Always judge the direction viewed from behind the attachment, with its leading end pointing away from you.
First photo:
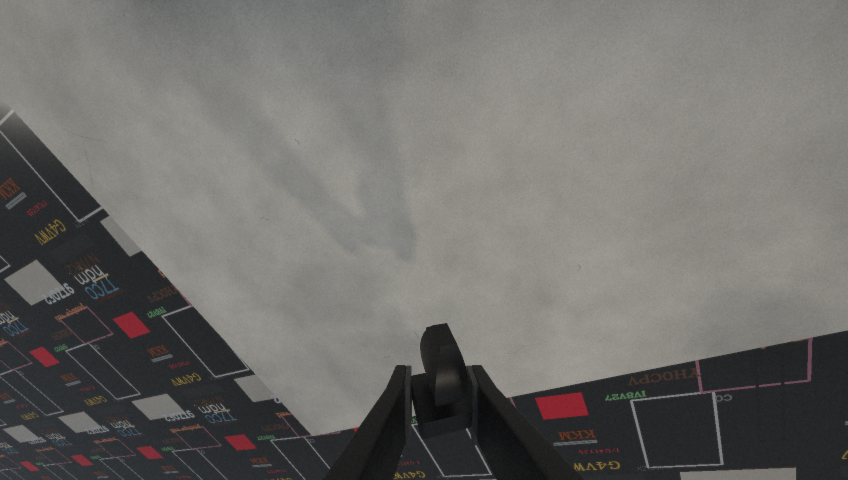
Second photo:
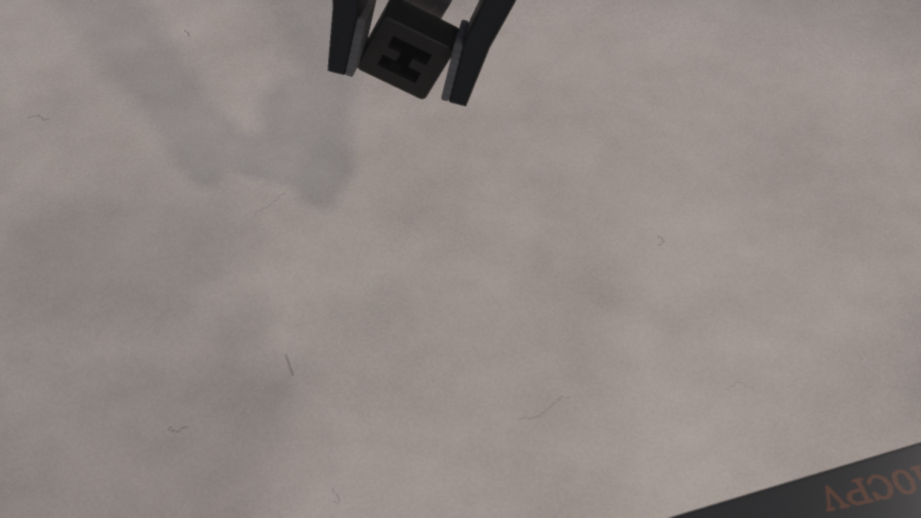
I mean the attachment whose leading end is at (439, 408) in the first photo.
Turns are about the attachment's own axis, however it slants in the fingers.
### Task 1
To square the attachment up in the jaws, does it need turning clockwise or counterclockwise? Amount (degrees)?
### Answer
13.8 degrees clockwise

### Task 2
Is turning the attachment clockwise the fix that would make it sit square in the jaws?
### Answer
yes
